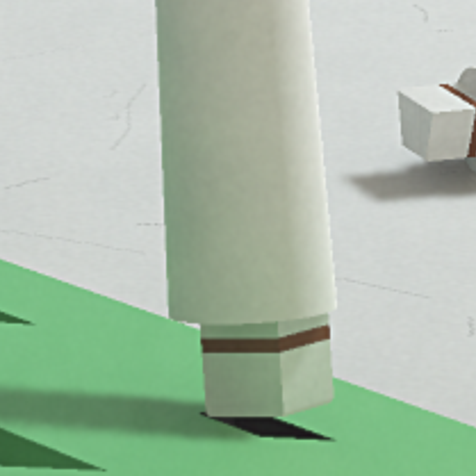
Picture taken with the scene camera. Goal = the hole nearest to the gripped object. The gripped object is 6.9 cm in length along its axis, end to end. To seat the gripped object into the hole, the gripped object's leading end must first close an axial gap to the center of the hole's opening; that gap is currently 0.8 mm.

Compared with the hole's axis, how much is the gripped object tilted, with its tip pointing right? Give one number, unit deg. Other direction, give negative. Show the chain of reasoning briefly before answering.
Tip at (259, 409)
20 mm back along its center line: (236, 78)
If it were straight, that would be at (317, 83)
The difference has a component of 80.7 px left
At about 16.89 px/mm, that's 80.7 / 16.89 = 4.8 mm
Its back end leans asin(4.8 / 20) = 14° that way, so its tip points right
=> 14
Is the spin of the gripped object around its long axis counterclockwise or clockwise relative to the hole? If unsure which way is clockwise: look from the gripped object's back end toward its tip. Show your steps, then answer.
Across its tip, its midline runs from (200, 409) to (319, 410)
Matched to the hole, that would run from (213, 405) to (305, 414)
So it's rolled about 23° counterclockwise
=> counterclockwise
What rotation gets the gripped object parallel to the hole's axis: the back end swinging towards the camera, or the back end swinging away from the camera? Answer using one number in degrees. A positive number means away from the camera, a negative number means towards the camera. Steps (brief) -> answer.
If it were straight, the gripped object would be seen about 78° from end-on
It's seen about 80° from end-on
Its back end leans 80 - 78 = 2° away from the camera, so its tip points towards the camera
=> -2
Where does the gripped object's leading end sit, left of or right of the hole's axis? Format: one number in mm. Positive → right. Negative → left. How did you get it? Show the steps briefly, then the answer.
Tip at (259, 409), hole at (258, 423)
Gap along the axis ≈ 0.8 mm
Pushed straight in, it lands at (256, 423)
Its miss has a component of 2.0 px left
Scale that way ≈ 16.59 px/mm
Offset = 2.0 / 16.59 = 0.1 mm
=> -0.1
